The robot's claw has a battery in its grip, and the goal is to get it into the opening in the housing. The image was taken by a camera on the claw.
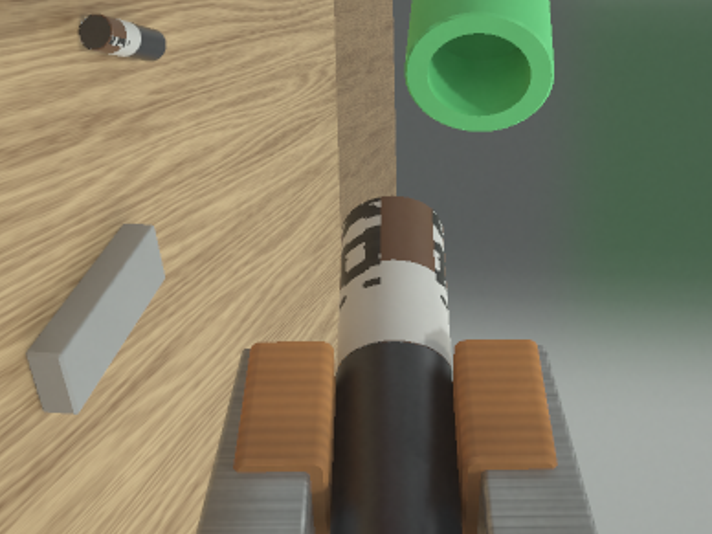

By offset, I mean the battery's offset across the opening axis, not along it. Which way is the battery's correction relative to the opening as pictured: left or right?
Right
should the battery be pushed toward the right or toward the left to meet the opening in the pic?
toward the right
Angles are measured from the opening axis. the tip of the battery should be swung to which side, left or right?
right
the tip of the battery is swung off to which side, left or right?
left
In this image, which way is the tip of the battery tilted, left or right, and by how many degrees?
Left, 5 degrees
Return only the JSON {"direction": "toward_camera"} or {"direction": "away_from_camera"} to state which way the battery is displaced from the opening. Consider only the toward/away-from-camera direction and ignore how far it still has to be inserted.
{"direction": "away_from_camera"}
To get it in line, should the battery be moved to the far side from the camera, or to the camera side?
To the camera side, 8 mm.
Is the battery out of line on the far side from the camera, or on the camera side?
On the far side from the camera, 8 mm.
